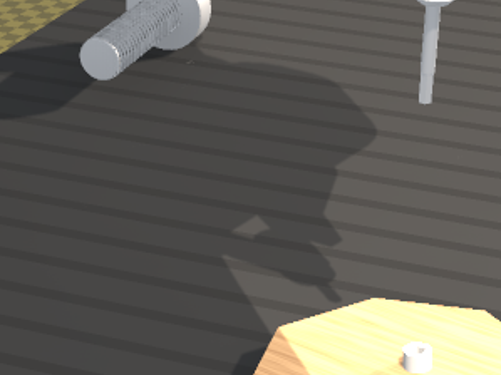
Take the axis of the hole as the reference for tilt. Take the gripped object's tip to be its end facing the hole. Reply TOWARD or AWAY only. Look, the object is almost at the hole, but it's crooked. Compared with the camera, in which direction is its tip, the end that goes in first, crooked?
AWAY

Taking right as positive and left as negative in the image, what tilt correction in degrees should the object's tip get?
3.0°

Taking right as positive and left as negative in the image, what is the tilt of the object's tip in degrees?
-3.0°

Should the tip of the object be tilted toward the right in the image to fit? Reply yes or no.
yes
